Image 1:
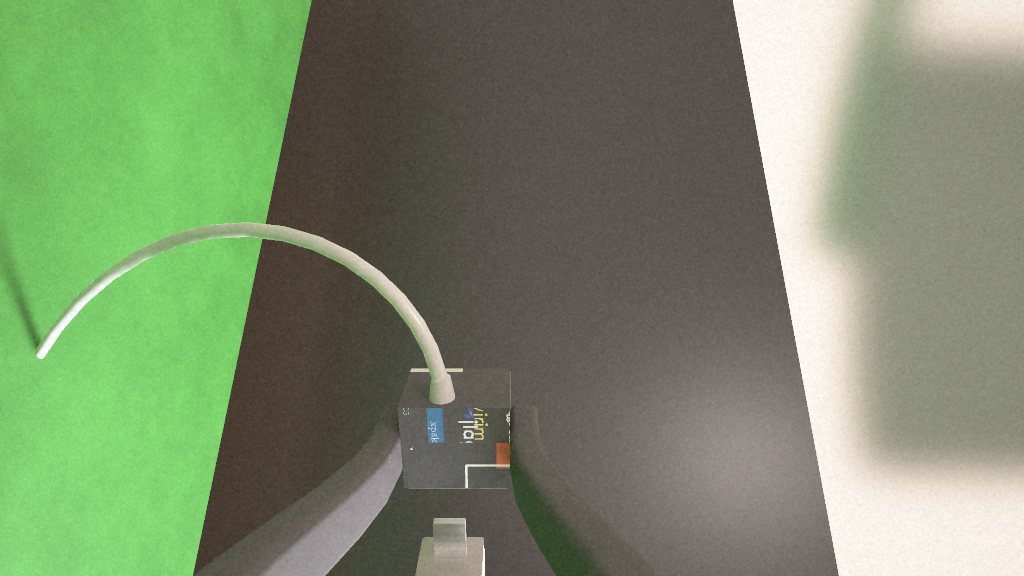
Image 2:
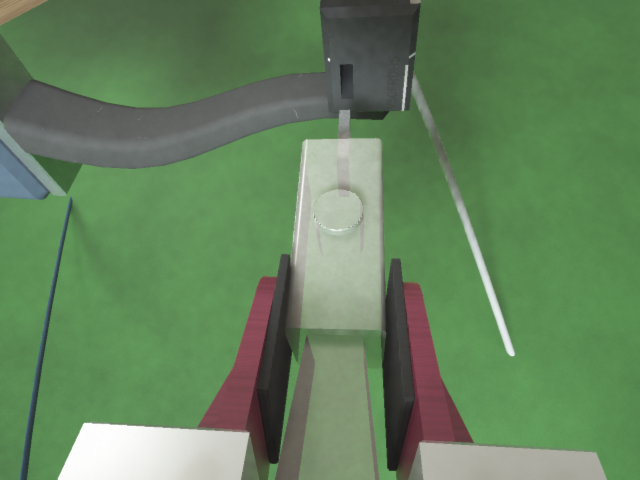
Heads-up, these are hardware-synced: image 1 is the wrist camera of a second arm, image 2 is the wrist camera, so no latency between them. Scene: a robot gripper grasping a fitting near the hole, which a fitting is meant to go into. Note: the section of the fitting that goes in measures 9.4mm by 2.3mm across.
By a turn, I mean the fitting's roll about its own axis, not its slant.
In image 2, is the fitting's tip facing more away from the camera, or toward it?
away
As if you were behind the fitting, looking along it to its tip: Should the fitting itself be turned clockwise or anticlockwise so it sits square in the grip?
clockwise
